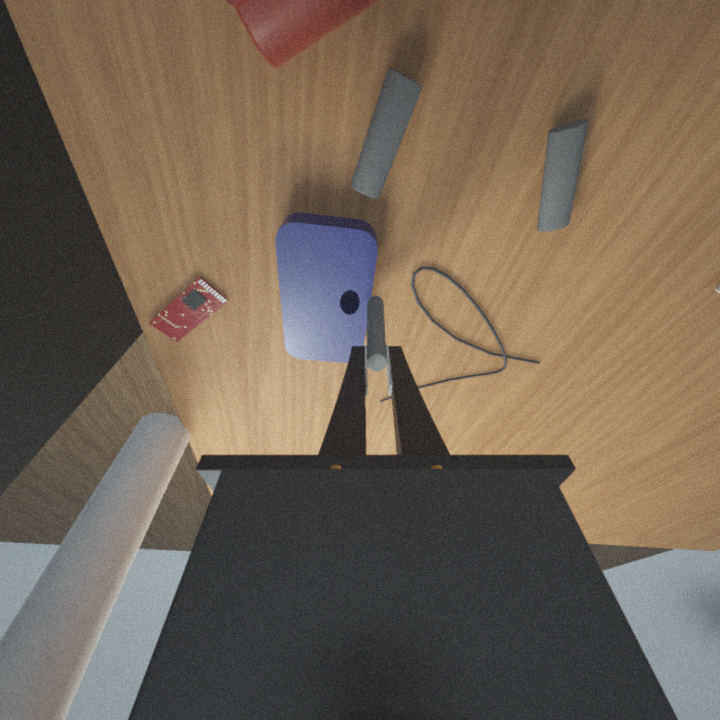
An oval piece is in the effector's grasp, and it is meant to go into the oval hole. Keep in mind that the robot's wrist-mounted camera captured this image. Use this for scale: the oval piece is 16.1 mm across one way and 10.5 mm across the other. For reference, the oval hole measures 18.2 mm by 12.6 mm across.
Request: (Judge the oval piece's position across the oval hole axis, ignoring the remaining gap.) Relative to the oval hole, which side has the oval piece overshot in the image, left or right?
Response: Right
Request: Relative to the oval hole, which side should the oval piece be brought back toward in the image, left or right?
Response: Left
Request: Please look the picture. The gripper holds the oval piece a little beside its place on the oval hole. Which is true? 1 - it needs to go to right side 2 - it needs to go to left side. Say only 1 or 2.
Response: 2
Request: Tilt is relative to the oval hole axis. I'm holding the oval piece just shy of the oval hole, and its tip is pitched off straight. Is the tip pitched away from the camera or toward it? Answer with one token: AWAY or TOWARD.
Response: TOWARD
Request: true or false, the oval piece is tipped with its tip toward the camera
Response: true
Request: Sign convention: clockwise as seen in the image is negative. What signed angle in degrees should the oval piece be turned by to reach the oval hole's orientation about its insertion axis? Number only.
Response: -6
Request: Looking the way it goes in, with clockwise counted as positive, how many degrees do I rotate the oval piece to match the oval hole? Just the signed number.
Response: +6
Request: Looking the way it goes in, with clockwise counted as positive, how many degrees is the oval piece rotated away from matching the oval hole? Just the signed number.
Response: -6
